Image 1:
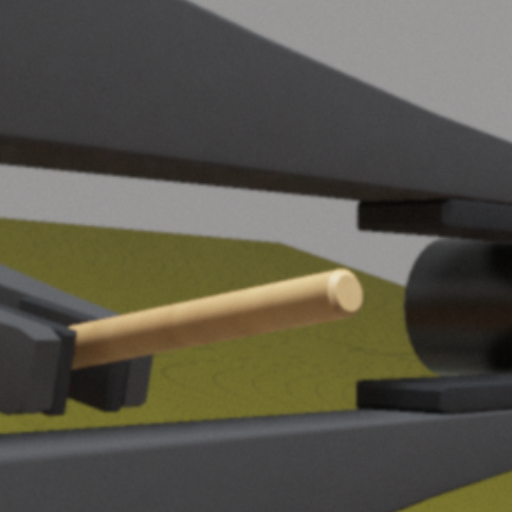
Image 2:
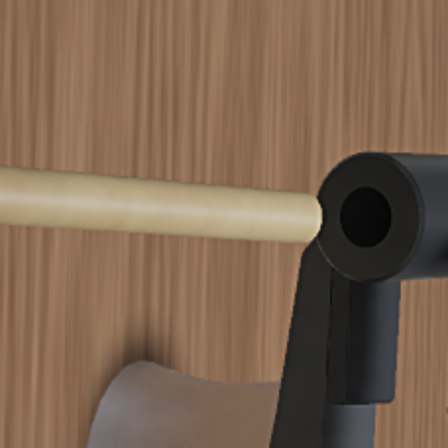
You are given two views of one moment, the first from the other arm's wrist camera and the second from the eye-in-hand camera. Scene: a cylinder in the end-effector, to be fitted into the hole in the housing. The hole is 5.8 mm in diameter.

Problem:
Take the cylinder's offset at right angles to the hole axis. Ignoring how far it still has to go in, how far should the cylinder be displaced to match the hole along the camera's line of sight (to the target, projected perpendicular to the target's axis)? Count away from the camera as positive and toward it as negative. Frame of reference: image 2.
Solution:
+1.2 mm

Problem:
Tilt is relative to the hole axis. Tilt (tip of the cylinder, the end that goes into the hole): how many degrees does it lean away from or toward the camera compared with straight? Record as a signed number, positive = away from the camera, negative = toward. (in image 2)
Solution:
-9°

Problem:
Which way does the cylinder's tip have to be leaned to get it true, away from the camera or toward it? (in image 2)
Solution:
Away

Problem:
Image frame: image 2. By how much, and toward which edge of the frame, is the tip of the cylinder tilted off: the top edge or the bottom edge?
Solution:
4° toward the bottom edge
